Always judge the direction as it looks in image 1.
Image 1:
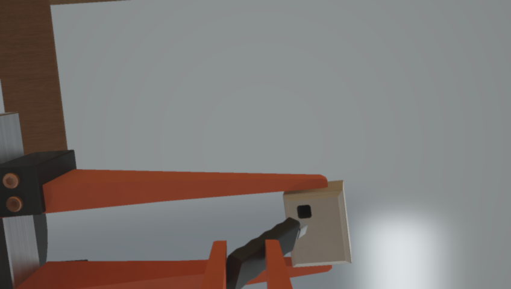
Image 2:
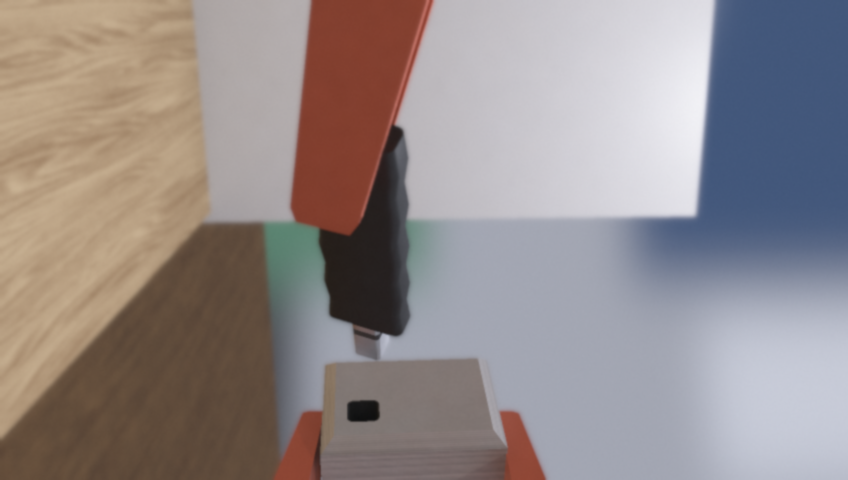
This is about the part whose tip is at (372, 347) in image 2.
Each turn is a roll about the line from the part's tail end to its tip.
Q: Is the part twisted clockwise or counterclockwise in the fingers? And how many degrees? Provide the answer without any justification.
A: 16° clockwise
